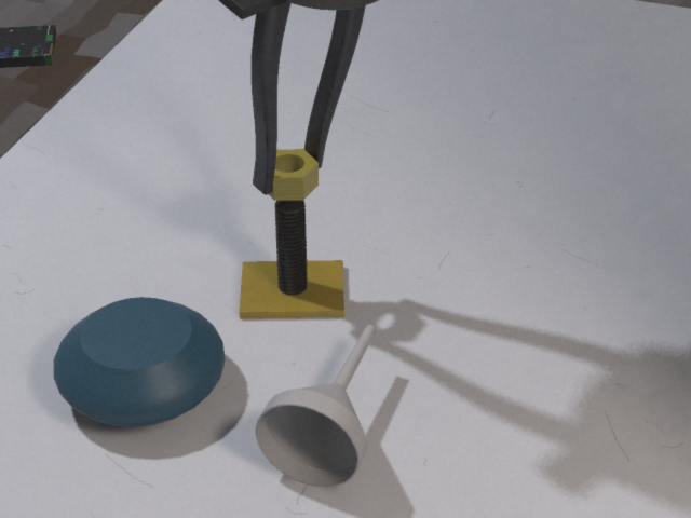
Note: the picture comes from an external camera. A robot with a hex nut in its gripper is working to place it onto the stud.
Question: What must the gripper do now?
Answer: It's lined up and straight, so slide it straight on.

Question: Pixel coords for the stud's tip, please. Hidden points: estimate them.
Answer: (289, 203)

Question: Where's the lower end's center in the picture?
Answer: (289, 185)

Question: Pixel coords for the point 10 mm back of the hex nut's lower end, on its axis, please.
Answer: (288, 169)

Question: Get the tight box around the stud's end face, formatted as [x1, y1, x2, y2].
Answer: [275, 195, 304, 211]

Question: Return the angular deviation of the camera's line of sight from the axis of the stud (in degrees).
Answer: 55

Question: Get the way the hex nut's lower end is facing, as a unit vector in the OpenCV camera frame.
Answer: [0.01, 0.79, 0.62]

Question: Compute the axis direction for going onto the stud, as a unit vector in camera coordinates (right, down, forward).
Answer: [0.01, 0.79, 0.62]

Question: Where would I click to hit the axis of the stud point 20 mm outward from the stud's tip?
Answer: (288, 170)

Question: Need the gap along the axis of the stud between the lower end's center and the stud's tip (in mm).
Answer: 10.7

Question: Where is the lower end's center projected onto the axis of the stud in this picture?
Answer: (289, 185)

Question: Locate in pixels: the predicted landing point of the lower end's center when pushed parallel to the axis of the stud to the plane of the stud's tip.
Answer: (290, 203)
